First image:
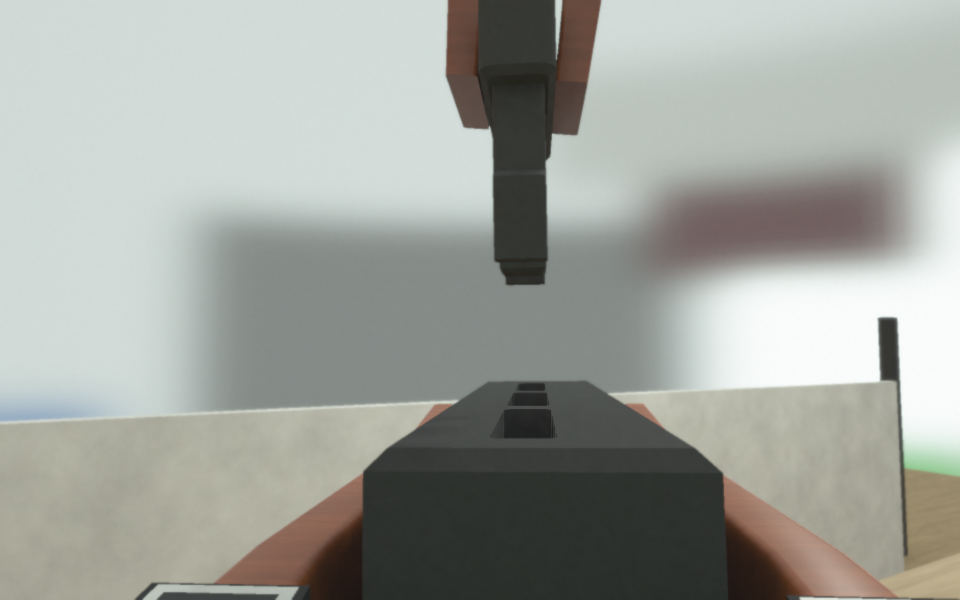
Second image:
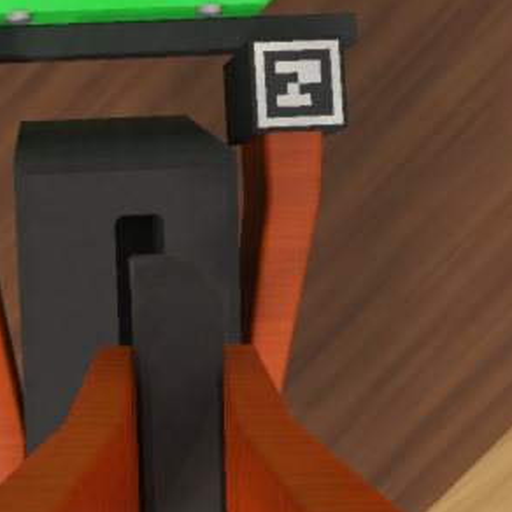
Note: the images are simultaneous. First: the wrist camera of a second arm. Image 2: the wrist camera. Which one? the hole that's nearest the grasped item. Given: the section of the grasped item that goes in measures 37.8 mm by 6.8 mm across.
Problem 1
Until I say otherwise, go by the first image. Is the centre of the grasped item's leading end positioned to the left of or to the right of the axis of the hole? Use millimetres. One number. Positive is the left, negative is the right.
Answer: 0.0

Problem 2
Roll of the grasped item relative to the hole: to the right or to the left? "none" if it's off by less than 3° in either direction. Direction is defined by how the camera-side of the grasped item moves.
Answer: none

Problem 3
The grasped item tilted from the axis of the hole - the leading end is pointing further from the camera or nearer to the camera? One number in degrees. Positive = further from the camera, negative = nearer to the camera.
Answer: 0

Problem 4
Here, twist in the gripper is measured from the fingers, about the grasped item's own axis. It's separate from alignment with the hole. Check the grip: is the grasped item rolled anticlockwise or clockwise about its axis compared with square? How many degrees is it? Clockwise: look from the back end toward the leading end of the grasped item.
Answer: 0°
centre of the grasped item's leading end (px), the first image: (523, 273)
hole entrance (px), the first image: (525, 420)
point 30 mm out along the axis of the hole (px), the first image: (522, 222)
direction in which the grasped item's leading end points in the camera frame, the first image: [0.01, 1.00, -0.08]
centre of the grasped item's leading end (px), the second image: (155, 366)
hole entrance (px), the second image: (142, 329)
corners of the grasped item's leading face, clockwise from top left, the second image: (128, 255), (174, 253), (181, 474), (136, 476)
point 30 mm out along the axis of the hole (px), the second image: (161, 387)
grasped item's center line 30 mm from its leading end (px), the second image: (179, 440)
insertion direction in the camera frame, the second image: [-0.04, -0.12, 0.99]
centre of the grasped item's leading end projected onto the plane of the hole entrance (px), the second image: (142, 326)
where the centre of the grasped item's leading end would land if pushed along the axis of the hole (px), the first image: (525, 421)
